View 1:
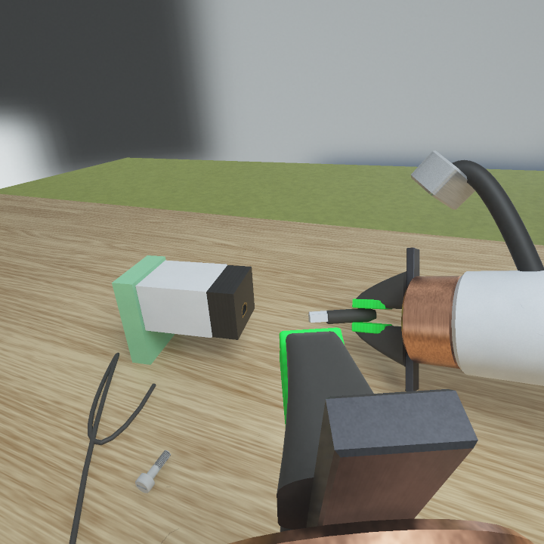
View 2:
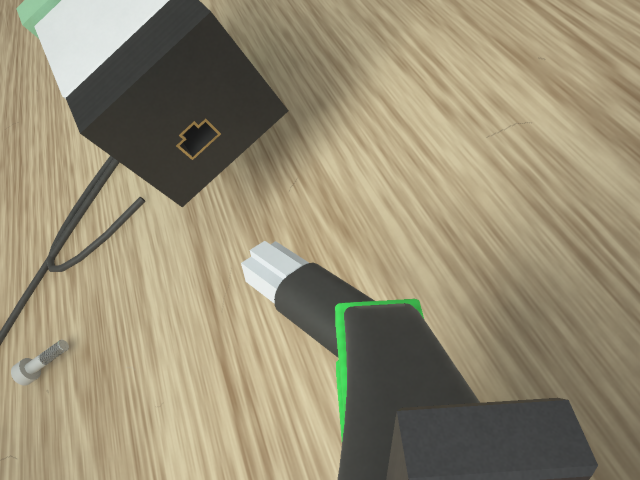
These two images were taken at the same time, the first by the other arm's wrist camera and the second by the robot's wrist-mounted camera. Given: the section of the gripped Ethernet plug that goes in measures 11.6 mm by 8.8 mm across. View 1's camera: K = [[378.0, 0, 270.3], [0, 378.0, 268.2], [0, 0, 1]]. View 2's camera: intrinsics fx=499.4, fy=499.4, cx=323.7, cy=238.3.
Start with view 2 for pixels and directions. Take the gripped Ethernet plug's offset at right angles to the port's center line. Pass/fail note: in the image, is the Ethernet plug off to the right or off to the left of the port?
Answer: Off to the left
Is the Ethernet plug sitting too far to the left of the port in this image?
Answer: Yes
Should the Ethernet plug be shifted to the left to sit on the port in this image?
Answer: No
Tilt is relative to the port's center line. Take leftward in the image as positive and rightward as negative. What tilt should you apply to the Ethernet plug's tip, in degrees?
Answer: -16°
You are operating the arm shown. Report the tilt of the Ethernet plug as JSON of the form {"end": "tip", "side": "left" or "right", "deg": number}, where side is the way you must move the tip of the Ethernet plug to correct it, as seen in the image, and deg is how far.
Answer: {"end": "tip", "side": "right", "deg": 16}
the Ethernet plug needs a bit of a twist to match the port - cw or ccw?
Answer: ccw
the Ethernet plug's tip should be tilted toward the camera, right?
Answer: yes
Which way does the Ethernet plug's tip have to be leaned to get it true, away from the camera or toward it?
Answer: Toward
